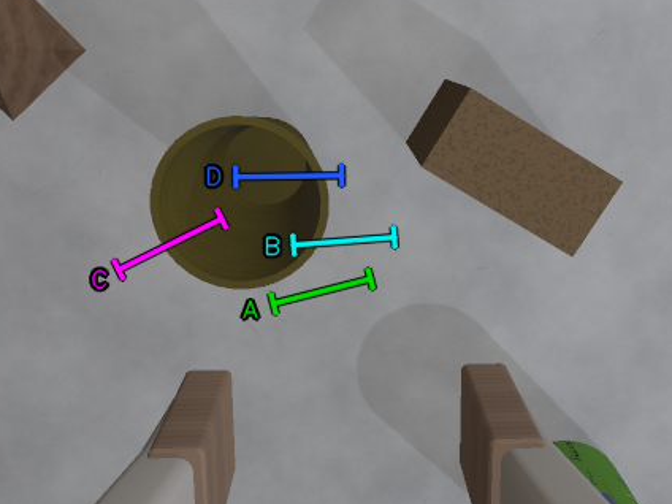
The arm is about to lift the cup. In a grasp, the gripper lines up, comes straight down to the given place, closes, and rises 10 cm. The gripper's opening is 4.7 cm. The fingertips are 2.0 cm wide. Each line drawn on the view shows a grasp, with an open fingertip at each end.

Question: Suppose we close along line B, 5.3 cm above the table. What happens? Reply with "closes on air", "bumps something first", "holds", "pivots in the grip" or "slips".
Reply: bumps something first
